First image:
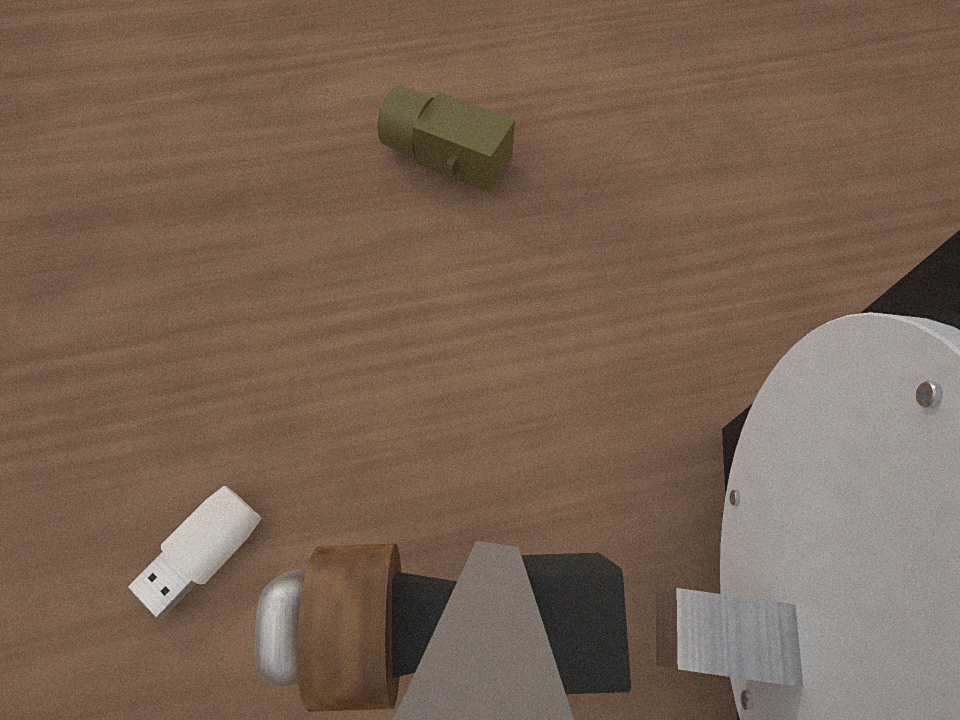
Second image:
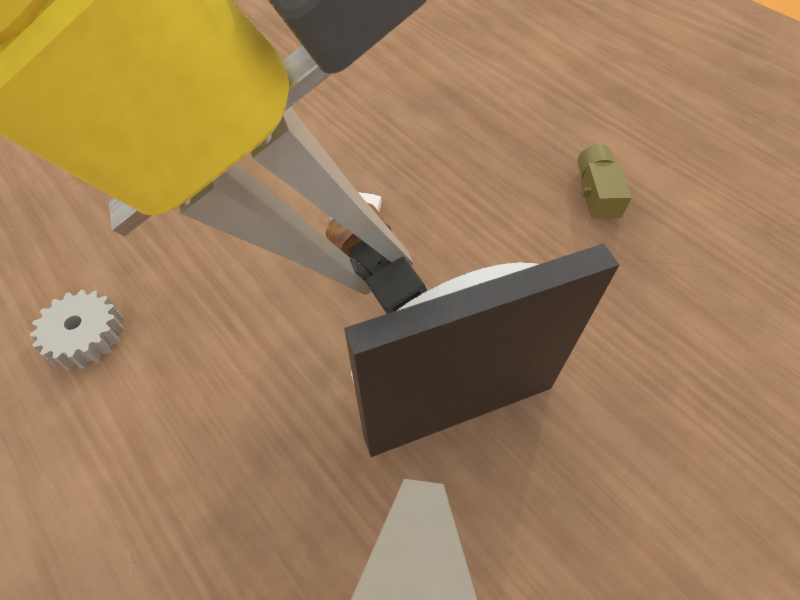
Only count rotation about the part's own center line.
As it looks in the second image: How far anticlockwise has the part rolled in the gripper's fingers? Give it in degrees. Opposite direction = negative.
-14
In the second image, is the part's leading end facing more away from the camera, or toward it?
Toward
